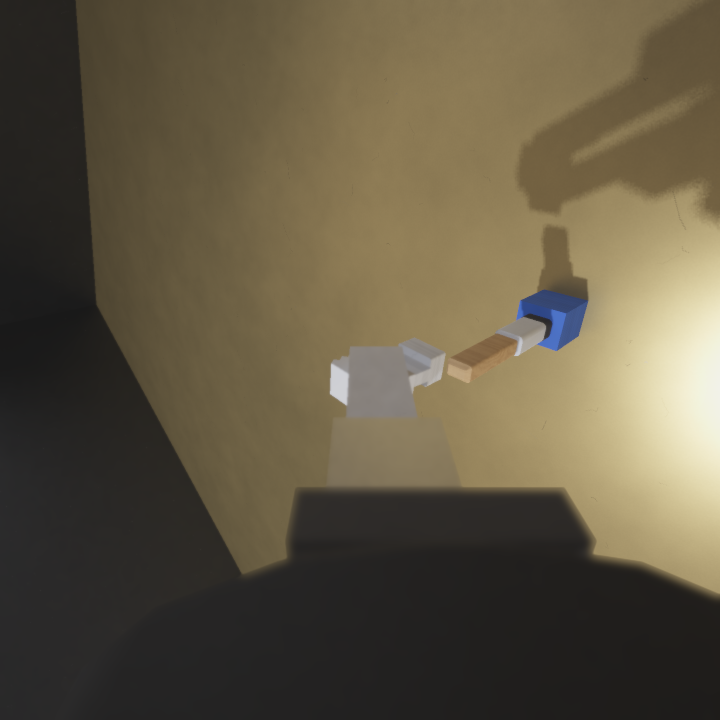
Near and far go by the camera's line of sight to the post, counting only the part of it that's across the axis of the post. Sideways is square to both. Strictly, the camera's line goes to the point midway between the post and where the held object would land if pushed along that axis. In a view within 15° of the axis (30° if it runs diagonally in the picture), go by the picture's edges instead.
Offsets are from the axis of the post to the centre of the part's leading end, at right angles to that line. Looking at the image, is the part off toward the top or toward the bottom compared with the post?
It's off toward the top of the image.

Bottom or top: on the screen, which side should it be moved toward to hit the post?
bottom

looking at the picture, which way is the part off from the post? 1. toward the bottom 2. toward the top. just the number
2

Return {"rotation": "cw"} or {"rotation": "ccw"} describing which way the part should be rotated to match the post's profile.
{"rotation": "ccw"}

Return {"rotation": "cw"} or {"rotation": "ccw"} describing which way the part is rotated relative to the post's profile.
{"rotation": "cw"}

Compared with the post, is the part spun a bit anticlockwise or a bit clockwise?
clockwise

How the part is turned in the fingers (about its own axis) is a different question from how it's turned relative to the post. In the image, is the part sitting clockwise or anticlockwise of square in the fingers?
clockwise

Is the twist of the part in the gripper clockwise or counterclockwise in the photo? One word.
clockwise
